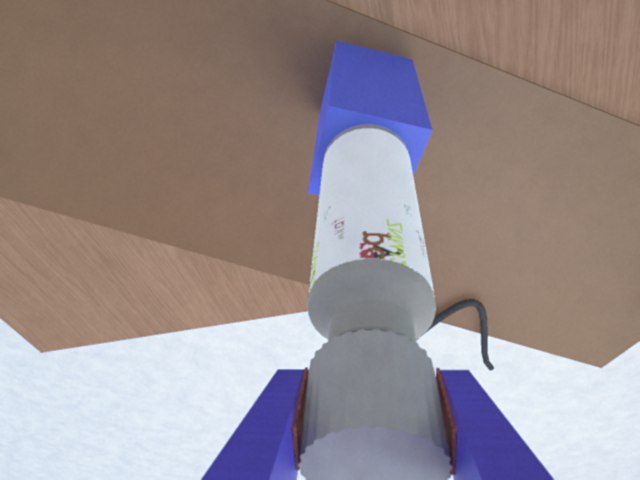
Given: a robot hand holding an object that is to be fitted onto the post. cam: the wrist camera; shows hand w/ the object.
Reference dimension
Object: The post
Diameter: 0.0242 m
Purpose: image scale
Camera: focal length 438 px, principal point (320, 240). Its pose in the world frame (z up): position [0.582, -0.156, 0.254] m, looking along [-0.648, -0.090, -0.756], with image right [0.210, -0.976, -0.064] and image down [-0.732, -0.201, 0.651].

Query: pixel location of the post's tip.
(372, 355)
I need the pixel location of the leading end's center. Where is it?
(370, 373)
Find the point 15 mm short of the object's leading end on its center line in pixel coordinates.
(372, 429)
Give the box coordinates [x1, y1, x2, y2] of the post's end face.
[329, 328, 415, 379]
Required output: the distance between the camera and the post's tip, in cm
12.2 cm
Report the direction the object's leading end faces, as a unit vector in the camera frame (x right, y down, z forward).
[0.06, -0.56, 0.82]
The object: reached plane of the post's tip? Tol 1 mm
no
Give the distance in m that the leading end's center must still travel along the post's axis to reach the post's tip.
0.008 m
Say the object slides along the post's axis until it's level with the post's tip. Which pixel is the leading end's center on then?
(369, 346)
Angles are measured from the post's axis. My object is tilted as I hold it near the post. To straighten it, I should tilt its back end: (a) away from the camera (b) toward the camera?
a
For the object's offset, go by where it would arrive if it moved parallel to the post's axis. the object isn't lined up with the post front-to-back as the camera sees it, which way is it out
forward, toward the camera
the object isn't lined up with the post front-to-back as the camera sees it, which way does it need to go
back, away from the camera
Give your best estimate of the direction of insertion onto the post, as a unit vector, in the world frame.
[0.00, 0.00, -1.00]
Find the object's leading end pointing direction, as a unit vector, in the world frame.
[-0.11, -0.02, -0.99]
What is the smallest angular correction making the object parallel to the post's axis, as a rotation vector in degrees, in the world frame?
[1, -6, 0]
